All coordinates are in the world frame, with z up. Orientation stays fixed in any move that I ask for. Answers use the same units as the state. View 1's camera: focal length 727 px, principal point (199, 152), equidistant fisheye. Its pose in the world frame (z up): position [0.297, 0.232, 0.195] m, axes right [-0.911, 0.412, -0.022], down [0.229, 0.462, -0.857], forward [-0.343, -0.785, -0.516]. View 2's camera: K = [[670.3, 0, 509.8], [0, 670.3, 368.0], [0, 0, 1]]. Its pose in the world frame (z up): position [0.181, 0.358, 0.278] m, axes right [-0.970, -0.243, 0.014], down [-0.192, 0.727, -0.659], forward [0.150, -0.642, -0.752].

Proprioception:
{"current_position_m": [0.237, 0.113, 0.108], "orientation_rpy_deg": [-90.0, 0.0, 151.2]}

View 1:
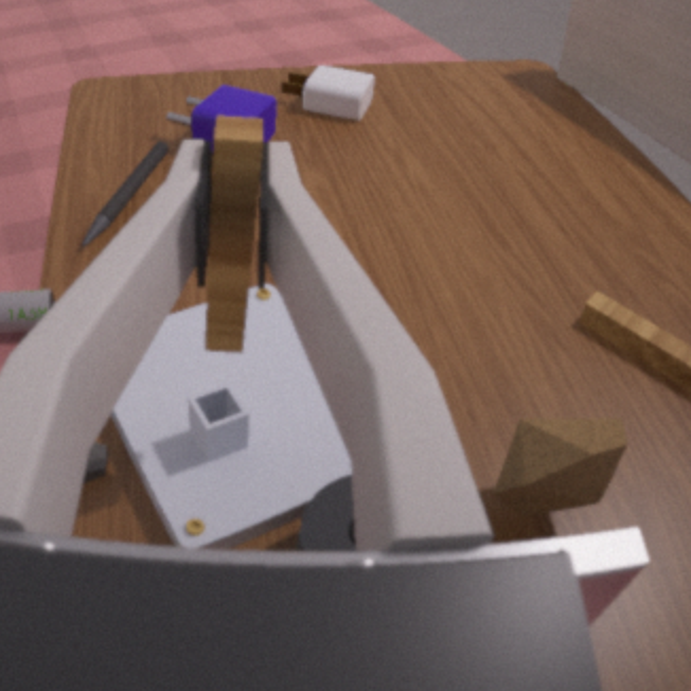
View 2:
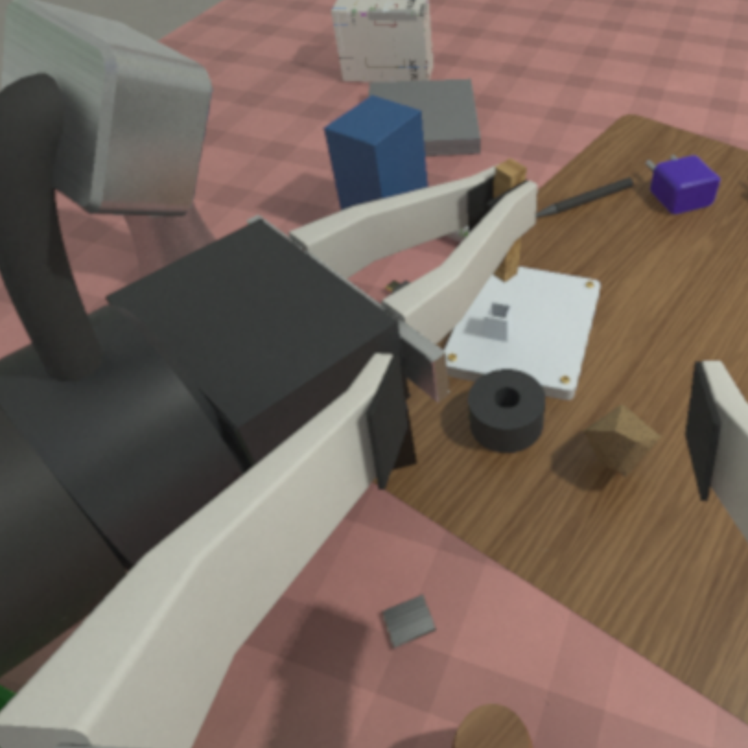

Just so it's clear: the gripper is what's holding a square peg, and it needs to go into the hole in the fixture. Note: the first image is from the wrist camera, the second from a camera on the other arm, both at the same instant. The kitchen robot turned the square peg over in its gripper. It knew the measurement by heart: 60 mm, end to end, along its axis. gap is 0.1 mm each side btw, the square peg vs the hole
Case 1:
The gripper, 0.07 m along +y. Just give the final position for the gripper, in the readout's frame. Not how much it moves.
[0.237, 0.183, 0.108]

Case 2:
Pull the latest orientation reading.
[-90.0, 0.0, 151.2]
